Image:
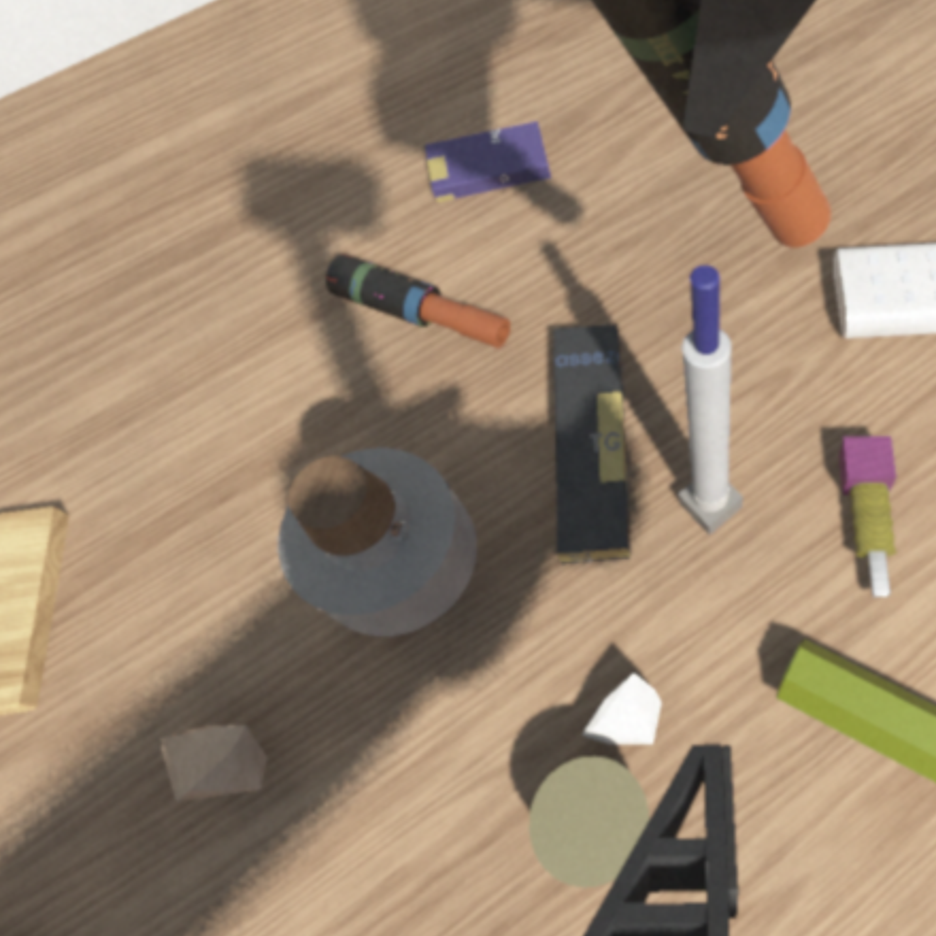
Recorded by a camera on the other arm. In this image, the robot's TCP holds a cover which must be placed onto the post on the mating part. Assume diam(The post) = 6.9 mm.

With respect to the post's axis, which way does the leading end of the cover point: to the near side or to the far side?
far side
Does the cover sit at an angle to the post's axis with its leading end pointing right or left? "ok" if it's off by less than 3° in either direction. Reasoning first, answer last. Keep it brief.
Leading end at x=800, y=219
50 mm back along its center line: x=703, y=56
If it were straight, that would be at x=826, y=8
The difference has a component of 121.3 px left
At about 6.54 px/mm, that's 121.3 / 6.54 = 18.5 mm
Its upper end leans asin(18.5 / 50) = 22° that way, so its leading end points right
So: right
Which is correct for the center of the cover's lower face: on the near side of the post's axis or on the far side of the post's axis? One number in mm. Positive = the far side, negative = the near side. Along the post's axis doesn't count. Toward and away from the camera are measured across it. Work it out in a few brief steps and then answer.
Leading end at x=800, y=219, post at x=704, y=275
Gap along the axis ≈ 23.8 mm
Pushed straight on, it lands at x=792, y=287
Its miss has a component of 8.4 px to the near side
Scale that way ≈ 3.65 px/mm
Offset = 8.4 / 3.65 = 2.3 mm
So: -2.3
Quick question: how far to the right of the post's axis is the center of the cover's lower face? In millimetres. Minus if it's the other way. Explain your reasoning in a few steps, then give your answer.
Leading end at x=800, y=219, post at x=704, y=275
Gap along the axis ≈ 23.8 mm
Pushed straight on, it lands at x=792, y=287
Its miss has a component of 87.9 px right
Scale that way ≈ 4.4 px/mm
Offset = 87.9 / 4.4 = 20.0 mm
So: 20.0
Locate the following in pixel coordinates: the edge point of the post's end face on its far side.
x=705, y=265
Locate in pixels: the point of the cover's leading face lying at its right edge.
x=831, y=214
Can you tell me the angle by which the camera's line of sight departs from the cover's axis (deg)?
35°
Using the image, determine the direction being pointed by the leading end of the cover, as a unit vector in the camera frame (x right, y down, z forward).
[0.39, 0.29, 0.87]
